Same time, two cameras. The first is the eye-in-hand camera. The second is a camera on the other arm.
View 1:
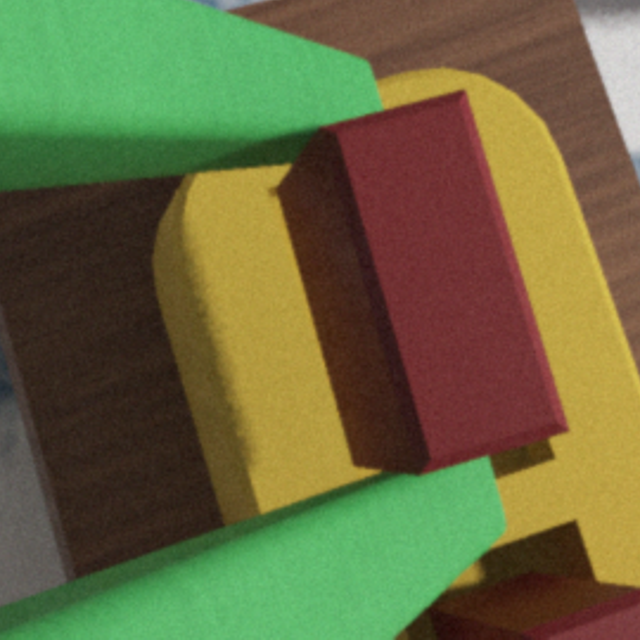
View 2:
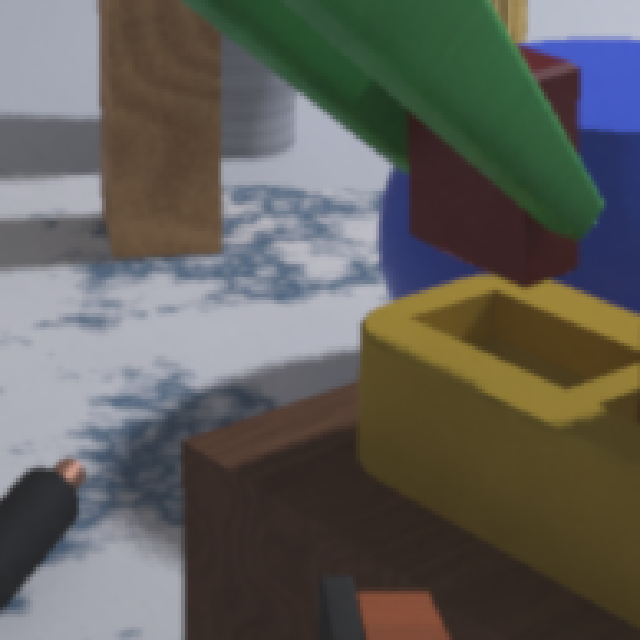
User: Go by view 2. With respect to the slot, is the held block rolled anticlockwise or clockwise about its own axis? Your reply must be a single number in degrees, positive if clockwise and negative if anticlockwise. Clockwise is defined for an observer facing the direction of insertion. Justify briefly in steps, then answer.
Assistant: Across its leading end, its midline runs from (469, 264) to (514, 247)
Matched to the slot, that would run from (470, 264) to (513, 247)
So it's rolled about 2° clockwise
=> 2
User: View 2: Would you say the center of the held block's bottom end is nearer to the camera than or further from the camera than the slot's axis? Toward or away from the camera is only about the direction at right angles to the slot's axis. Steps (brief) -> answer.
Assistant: View 2: leading end at (492, 255), slot at (529, 336)
View 1: leading end at (371, 309), slot at (410, 322)
Let g be the gap along the axis, d the offset away from view 2's camera, and s the offset to the right in view 2
s ≈ -4.7 mm
In view 2 it looks 9.4 mm out along the axis: 0.92 g + 0.39 d = 9.4
In view 1 it looks -2.2 mm out along the axis: 0.25 g + 0.76 d + 0.59 s = -2.2
Solving: g = 11.5 mm, d = -3.0 mm
=> Nearer
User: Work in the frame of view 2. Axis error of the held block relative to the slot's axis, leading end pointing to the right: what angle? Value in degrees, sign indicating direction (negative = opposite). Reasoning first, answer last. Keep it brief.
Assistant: Leading end at (492, 255)
10 mm back along its center line: (491, 179)
If it were straight, that would be at (494, 177)
The difference has a component of 2.4 px to the left
At about 8.41 px/mm, that's 2.4 / 8.41 = 0.3 mm
Its rear end leans asin(0.3 / 10) = 2° that way, so its leading end points to the right
=> 2
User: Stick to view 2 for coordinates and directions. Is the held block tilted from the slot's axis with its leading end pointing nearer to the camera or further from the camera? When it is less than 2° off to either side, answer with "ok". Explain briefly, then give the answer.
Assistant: If it were straight, the held block would be seen about 69° from end-on
It's seen about 66° from end-on
Its rear end leans 69 - 66 = 3° nearer to the camera, so its leading end points further from the camera
=> Further
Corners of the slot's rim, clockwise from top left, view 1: (267, 188), (446, 136), (556, 459), (371, 521)
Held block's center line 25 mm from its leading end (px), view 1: (440, 278)
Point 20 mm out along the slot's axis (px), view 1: (479, 292)
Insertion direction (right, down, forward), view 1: [-0.15, 0.25, 0.96]
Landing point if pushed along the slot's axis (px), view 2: (489, 343)
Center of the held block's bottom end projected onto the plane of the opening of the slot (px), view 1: (341, 325)
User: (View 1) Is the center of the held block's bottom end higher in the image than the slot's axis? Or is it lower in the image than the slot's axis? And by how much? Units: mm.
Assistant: Lower, 0.3 mm
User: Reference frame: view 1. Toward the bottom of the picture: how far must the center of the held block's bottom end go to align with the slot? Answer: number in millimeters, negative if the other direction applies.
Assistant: -0.3
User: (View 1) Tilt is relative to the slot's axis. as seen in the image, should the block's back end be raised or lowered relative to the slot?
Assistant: it should be raised.
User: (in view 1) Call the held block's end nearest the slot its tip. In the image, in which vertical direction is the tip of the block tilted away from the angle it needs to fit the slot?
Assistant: Up
